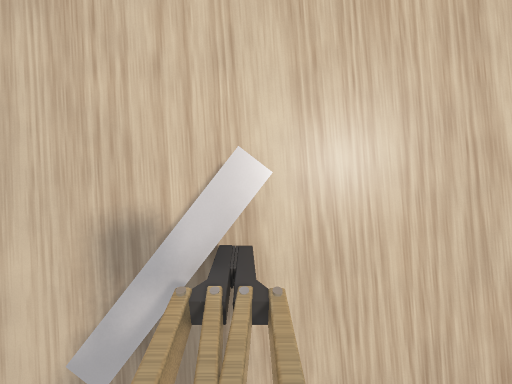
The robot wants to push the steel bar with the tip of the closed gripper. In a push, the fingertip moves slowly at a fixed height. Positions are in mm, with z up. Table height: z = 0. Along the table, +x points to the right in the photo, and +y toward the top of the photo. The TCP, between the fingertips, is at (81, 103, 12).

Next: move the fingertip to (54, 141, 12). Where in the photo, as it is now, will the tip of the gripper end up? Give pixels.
(192, 193)

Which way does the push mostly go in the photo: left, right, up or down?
up

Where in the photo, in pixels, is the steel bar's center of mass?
(180, 260)

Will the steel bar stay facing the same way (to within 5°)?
No.

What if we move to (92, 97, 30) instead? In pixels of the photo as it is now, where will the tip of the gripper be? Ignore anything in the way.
(254, 275)

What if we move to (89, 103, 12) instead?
(248, 255)

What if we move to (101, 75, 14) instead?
(268, 301)

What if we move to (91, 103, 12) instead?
(252, 255)
